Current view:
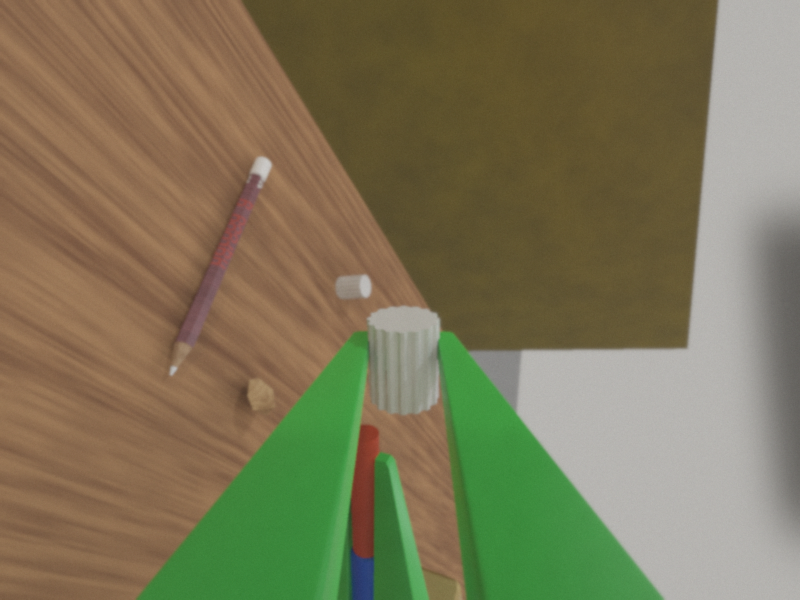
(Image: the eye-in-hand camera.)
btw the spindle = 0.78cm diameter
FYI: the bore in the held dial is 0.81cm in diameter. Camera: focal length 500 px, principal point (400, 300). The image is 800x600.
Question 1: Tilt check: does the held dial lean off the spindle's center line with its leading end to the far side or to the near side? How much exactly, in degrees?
near side, 1.0°

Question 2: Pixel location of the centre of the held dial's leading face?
(404, 396)

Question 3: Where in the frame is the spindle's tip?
(363, 433)

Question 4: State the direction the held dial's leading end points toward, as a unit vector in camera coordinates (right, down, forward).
[0.01, 0.94, 0.33]

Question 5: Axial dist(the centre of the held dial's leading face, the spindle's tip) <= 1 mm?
no

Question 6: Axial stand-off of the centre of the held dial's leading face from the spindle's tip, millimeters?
10 mm

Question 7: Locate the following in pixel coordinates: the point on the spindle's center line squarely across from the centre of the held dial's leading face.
(363, 400)

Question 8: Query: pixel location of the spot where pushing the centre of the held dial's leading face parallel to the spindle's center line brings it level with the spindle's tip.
(403, 428)
